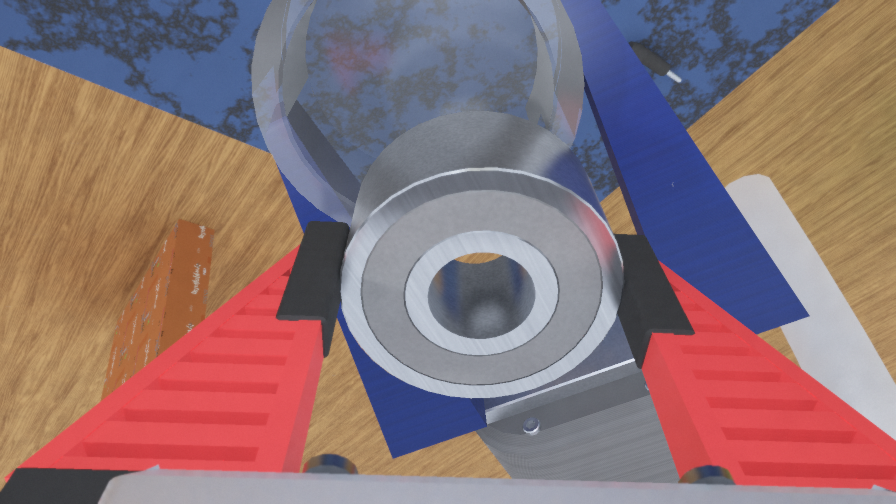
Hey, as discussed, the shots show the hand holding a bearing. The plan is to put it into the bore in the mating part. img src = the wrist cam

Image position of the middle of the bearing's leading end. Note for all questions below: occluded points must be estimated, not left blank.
(475, 225)
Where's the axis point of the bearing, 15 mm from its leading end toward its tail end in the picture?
(479, 270)
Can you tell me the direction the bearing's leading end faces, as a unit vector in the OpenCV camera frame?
[-0.01, -0.54, 0.84]
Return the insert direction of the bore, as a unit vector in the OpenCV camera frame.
[-0.01, -0.54, 0.84]
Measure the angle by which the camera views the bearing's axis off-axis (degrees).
31
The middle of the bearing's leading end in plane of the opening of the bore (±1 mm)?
Yes
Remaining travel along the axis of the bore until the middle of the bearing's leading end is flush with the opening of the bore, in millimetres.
0 mm
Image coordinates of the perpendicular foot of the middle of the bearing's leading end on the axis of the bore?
(418, 103)
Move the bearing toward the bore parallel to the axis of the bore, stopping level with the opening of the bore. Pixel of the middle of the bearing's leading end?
(475, 225)
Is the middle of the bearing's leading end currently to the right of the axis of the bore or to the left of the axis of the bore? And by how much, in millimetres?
10 mm right
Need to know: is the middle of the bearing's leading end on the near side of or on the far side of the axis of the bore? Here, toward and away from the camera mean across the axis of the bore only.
Far side
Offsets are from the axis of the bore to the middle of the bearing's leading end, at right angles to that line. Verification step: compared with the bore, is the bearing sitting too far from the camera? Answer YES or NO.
YES
